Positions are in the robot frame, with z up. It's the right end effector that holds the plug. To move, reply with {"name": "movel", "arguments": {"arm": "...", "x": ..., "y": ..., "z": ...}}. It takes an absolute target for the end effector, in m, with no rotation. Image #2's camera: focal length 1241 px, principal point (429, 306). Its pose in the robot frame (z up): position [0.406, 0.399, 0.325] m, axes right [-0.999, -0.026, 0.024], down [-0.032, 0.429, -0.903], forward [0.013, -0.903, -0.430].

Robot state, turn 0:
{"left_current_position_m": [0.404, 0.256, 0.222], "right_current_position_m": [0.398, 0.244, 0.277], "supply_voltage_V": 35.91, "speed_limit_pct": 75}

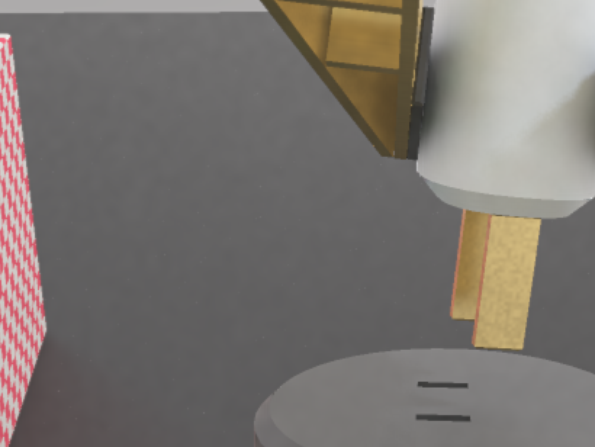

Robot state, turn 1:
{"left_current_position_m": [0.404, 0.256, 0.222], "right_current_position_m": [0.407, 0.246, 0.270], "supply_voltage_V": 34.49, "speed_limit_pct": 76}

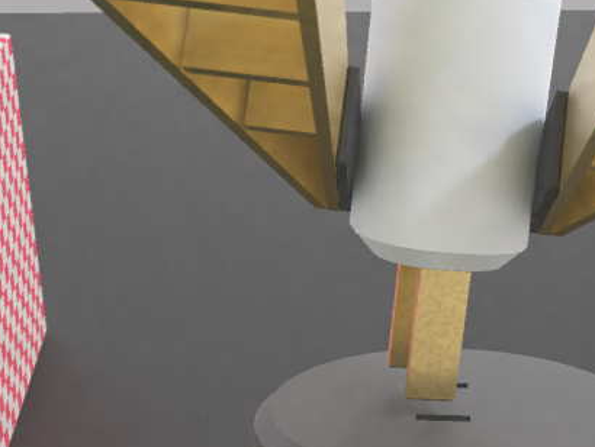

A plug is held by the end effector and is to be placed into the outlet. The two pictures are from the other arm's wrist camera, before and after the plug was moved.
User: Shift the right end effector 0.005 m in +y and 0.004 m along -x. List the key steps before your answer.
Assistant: Now at [0.407, 0.246, 0.270]
Move by [-0.004, 0.005, 0.000]
x: 0.407 - 0.004 = 0.403
y: 0.246 + 0.005 = 0.251
z: 0.270 + 0.000 = 0.270
Final answer: {"name": "movel", "arguments": {"arm": "right", "x": 0.403, "y": 0.251, "z": 0.270}}
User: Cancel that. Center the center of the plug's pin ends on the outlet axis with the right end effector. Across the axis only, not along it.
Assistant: {"name": "movel", "arguments": {"arm": "right", "x": 0.404, "y": 0.246, "z": 0.270}}
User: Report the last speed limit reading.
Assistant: 76%
